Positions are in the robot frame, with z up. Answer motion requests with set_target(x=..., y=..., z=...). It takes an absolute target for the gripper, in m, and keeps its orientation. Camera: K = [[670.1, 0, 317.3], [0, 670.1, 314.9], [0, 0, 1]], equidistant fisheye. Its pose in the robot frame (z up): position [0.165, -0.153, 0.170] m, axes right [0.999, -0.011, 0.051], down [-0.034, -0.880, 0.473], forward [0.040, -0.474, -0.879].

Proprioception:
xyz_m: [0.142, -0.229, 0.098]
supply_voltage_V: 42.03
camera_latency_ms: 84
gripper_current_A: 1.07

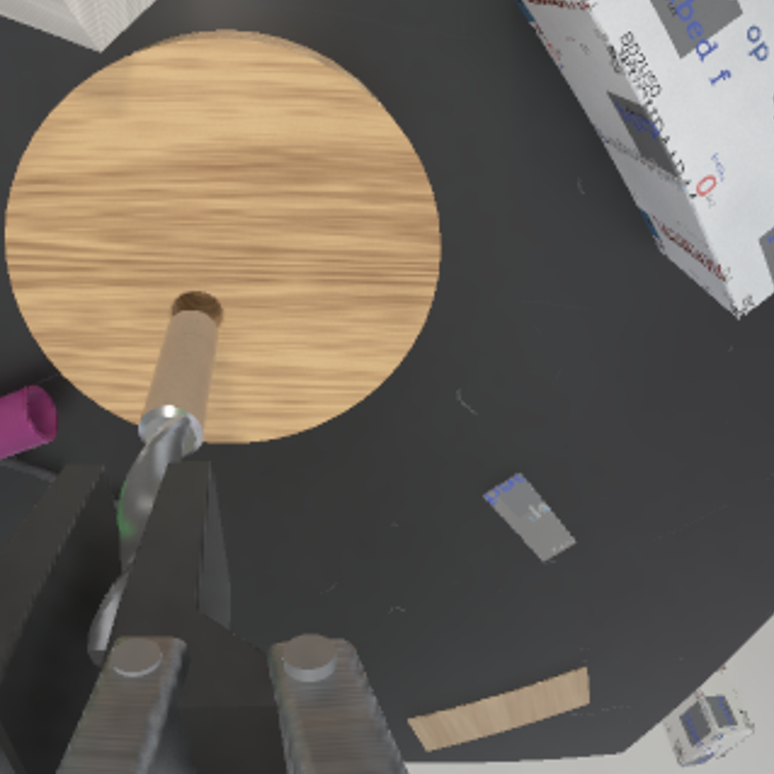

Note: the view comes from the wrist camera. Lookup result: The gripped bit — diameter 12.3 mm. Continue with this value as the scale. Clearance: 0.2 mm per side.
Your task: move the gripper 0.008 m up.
set_target(x=0.142, y=-0.229, z=0.106)
